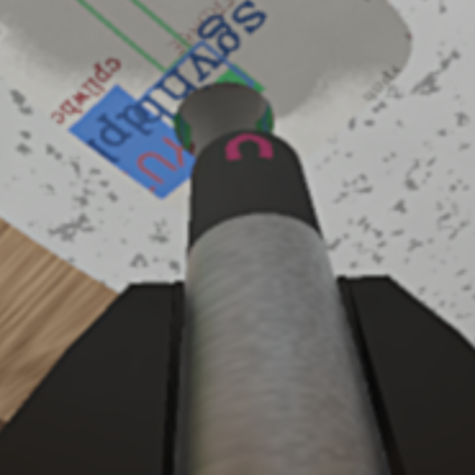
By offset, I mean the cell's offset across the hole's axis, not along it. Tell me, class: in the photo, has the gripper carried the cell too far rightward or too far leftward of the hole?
It has carried it too far rightward.
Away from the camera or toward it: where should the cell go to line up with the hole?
Away from it
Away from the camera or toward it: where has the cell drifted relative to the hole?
Toward it
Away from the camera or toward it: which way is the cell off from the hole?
toward
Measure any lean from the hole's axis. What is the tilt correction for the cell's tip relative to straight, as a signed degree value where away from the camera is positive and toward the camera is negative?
-6°
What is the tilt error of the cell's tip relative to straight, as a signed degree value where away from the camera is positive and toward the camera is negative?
+6°
